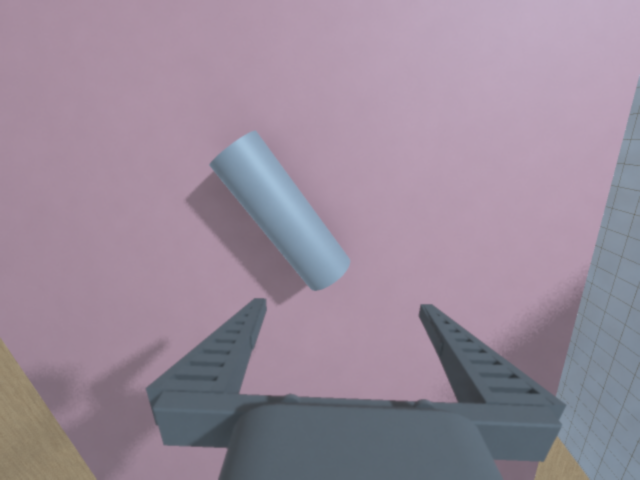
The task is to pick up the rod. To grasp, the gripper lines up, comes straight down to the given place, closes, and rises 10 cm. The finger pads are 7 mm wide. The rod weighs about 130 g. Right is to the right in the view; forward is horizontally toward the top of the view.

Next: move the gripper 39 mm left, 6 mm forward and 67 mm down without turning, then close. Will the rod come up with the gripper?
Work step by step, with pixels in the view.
Open fingertips: (228, 239) and (332, 243)
Their height above the table: 43 mm
Way in: clear.
Between the pads: nothing. They close 3 mm short of it.
Answer: No
